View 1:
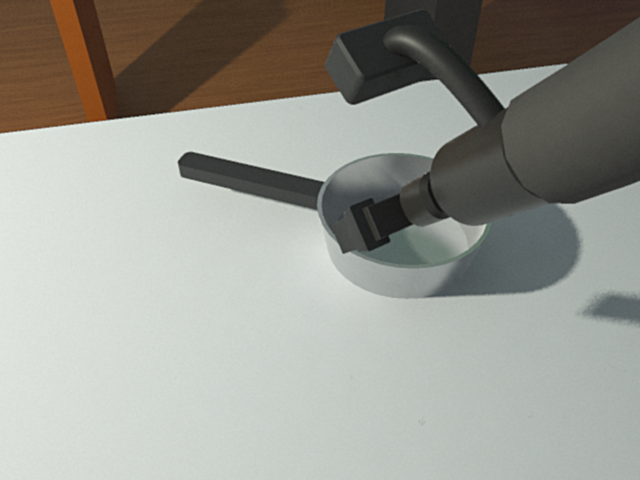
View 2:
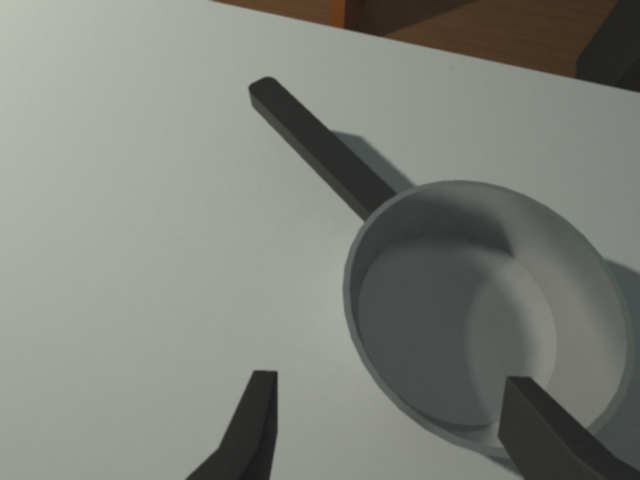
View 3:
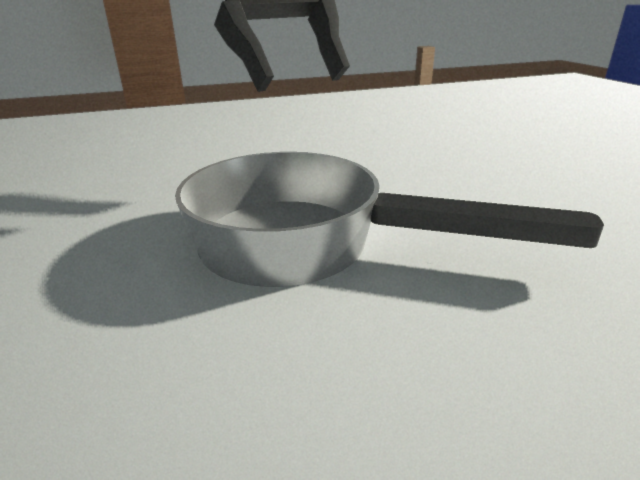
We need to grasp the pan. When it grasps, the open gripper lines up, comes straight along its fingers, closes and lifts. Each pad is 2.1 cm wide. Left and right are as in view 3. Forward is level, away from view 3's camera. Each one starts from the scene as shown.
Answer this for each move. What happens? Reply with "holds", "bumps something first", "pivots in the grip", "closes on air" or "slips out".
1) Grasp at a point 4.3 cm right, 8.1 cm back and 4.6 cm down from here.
closes on air
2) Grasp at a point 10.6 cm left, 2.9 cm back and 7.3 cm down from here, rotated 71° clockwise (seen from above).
bumps something first
